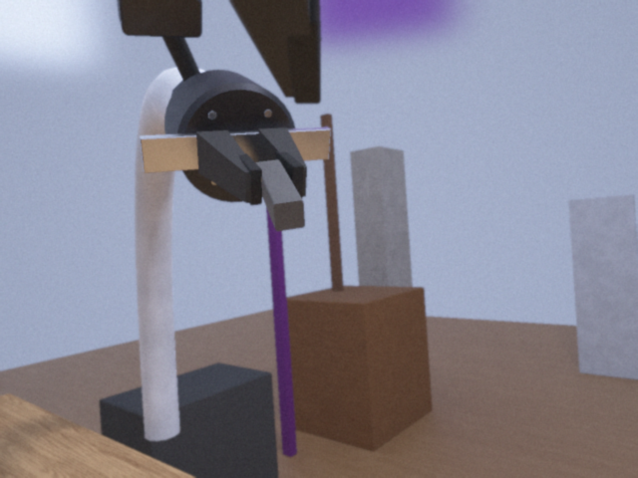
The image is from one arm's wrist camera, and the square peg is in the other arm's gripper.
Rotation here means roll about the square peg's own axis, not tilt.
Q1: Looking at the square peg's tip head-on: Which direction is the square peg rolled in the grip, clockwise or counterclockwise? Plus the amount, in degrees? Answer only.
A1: counterclockwise, 6 deg
